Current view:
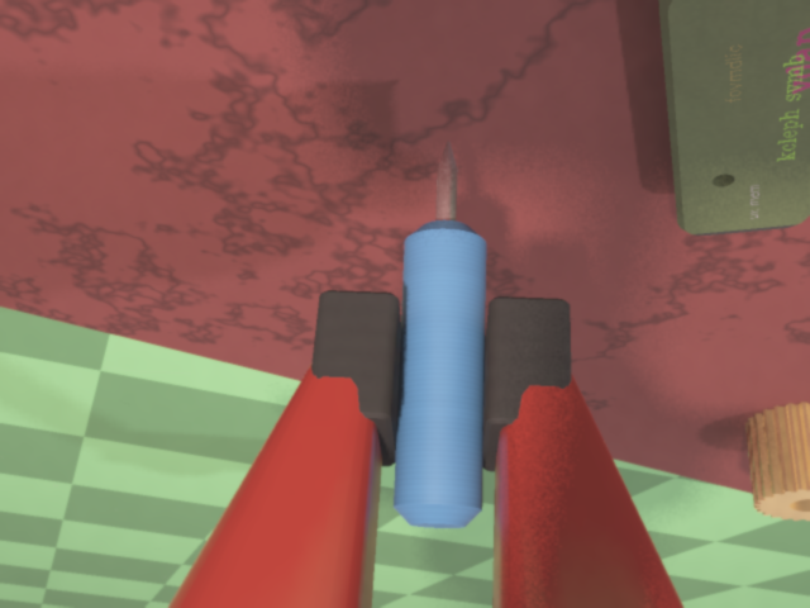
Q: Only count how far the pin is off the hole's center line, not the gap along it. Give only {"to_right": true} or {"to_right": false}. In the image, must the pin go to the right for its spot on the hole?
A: {"to_right": true}
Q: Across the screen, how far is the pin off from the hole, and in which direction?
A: 37 mm to the left
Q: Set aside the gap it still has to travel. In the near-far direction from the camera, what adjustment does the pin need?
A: Move it farther from the camera.
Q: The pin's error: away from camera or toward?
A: Toward the camera.
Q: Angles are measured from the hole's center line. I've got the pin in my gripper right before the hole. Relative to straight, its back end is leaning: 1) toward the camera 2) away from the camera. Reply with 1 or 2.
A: 2
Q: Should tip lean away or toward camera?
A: away
